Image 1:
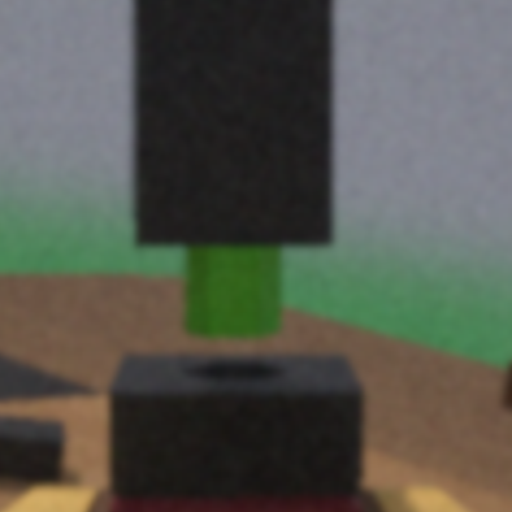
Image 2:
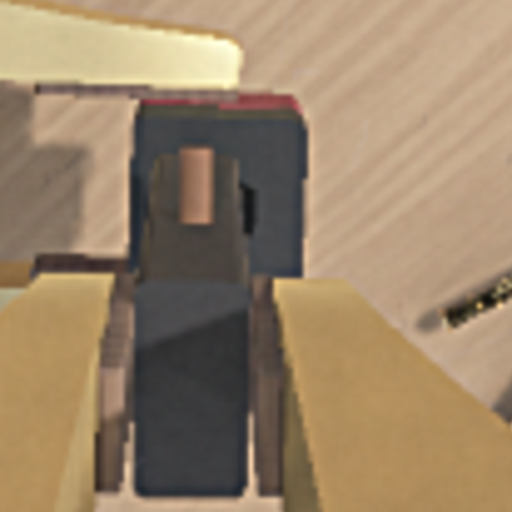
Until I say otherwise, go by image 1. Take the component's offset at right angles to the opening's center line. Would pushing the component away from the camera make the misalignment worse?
No
